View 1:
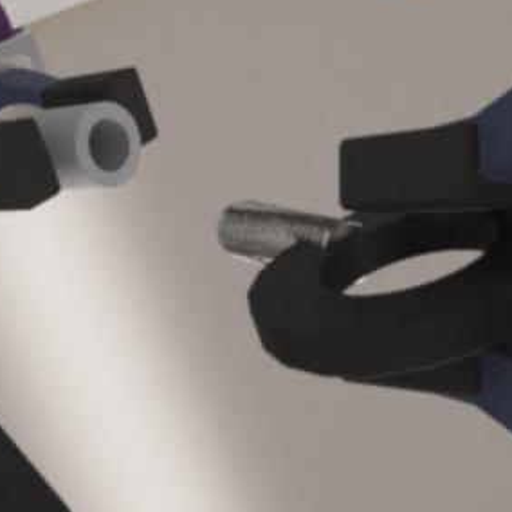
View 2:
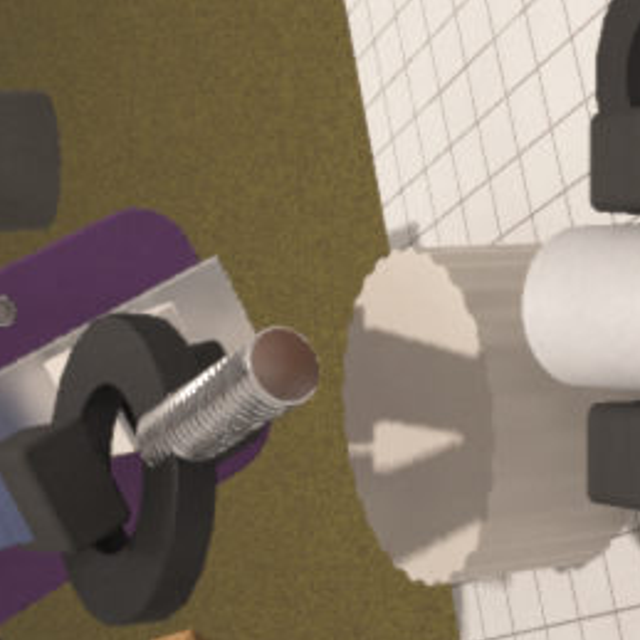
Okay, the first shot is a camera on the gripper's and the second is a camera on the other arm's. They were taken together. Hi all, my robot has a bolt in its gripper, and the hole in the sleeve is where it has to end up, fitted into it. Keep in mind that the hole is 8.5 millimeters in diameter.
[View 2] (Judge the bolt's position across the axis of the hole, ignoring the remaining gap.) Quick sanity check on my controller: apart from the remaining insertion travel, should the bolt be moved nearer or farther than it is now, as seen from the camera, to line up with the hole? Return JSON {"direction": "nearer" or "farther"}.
{"direction": "farther"}
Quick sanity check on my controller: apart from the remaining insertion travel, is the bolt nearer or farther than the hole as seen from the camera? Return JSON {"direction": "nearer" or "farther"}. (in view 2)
{"direction": "nearer"}
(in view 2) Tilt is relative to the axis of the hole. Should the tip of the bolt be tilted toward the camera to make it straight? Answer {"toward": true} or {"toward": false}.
{"toward": false}
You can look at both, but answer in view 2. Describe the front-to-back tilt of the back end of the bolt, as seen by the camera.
Leaning away from the camera
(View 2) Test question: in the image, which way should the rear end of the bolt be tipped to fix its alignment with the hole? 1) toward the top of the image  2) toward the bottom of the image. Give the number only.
1
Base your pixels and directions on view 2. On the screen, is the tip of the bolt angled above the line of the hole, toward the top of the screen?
Yes
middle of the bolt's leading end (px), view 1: x=241, y=228
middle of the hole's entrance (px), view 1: x=109, y=144
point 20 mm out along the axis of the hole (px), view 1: x=202, y=136
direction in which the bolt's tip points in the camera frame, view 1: [-0.45, -0.12, 0.88]
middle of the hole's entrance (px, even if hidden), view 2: x=582, y=305
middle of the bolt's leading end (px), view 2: x=285, y=364
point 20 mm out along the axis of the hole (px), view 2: x=434, y=302
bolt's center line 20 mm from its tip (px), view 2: x=192, y=424
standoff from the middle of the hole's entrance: 27.6 mm
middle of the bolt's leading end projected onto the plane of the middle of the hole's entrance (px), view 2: x=473, y=381
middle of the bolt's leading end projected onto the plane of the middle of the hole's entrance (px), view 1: x=107, y=229
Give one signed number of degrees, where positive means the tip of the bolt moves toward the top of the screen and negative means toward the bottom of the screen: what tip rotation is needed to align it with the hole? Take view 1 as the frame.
-6.0
